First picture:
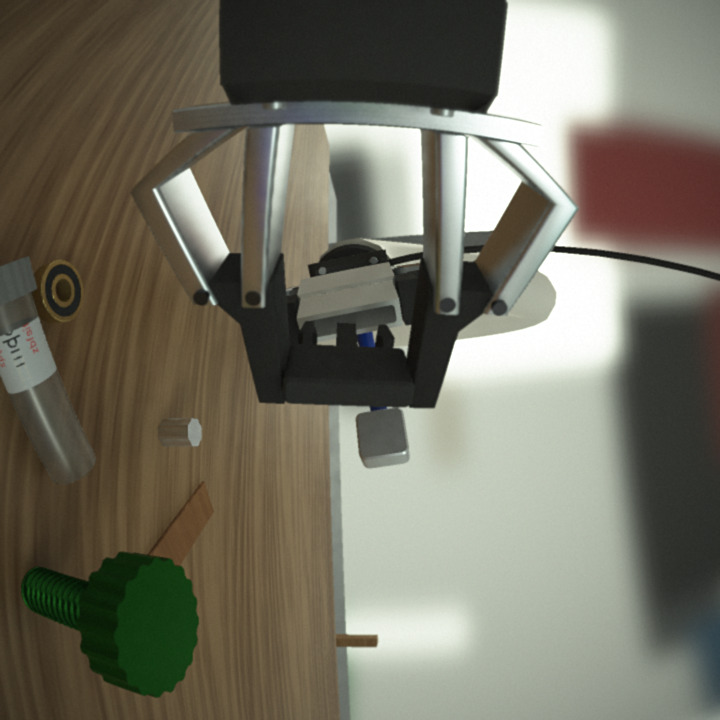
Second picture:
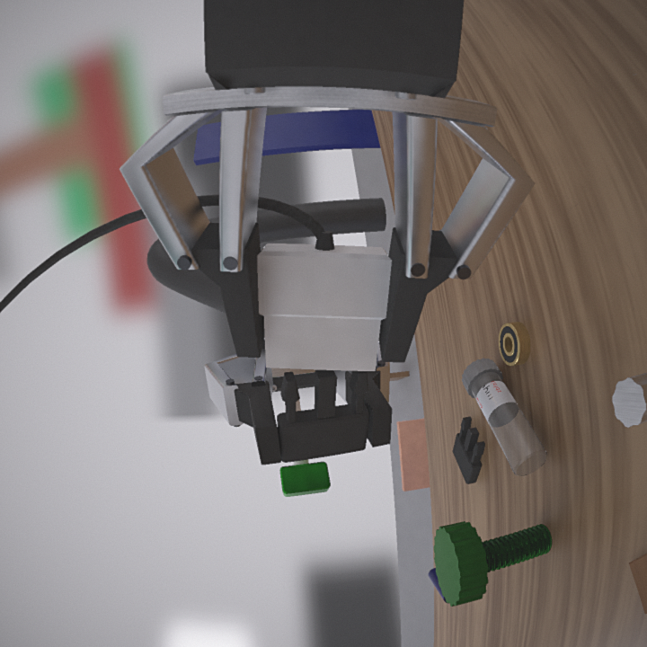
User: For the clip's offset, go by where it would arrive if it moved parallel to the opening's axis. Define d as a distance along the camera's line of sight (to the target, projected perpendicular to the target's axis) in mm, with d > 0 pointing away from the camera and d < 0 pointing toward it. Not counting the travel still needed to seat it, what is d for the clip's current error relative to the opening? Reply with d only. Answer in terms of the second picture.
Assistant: -1.3
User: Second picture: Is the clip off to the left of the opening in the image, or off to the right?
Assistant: It's off to the right.
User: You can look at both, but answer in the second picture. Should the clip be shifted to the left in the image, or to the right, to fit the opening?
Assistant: It should be shifted to the left.
